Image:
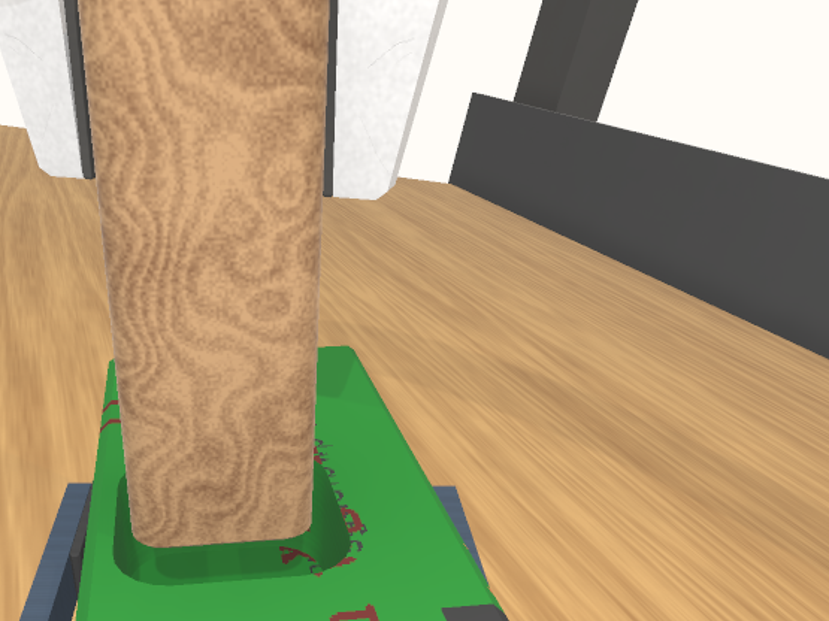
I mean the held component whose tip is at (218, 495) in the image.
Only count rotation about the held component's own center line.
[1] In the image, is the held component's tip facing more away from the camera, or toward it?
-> away

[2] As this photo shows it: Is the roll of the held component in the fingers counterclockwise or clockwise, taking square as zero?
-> counterclockwise

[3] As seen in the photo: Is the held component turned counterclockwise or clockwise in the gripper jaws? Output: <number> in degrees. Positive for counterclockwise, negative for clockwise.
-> 27
